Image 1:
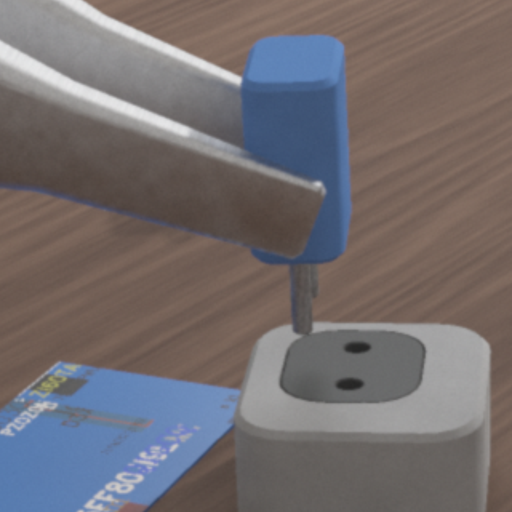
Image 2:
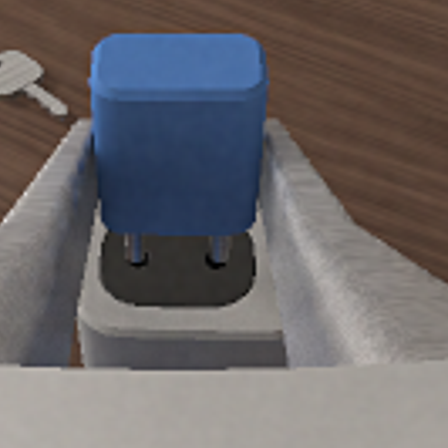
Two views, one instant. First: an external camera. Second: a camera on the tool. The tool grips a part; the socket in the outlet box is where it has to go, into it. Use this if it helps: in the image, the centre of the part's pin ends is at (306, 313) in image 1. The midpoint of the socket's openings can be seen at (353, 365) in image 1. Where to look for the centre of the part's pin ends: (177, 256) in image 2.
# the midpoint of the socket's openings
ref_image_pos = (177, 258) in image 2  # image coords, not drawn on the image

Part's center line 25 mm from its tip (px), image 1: (300, 204)
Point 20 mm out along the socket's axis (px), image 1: (351, 279)
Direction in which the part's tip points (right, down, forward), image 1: [0.05, 0.90, 0.42]
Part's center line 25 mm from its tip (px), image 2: (178, 180)
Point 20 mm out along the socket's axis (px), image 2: (177, 202)
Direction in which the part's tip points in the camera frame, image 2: [-0.01, 0.83, 0.56]
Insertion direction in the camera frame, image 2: [0.00, 0.84, 0.55]
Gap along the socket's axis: 12.1 mm
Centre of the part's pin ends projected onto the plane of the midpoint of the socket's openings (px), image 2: (177, 289)
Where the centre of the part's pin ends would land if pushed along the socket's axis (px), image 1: (307, 365)
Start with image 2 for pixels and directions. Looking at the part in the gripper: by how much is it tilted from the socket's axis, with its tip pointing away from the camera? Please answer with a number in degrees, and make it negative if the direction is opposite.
1
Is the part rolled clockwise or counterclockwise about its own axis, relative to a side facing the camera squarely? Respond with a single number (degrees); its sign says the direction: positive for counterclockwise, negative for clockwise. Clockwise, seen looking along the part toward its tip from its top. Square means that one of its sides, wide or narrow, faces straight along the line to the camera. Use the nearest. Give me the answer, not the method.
0
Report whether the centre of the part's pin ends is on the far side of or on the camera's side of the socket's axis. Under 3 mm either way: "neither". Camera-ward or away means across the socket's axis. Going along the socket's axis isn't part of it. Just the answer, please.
Camera's side
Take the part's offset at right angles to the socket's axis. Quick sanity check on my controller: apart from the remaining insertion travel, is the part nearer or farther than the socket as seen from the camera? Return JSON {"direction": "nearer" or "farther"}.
{"direction": "nearer"}
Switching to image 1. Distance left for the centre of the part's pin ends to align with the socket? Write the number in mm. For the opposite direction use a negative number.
-9.7
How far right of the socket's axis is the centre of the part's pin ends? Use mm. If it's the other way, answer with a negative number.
-9.7
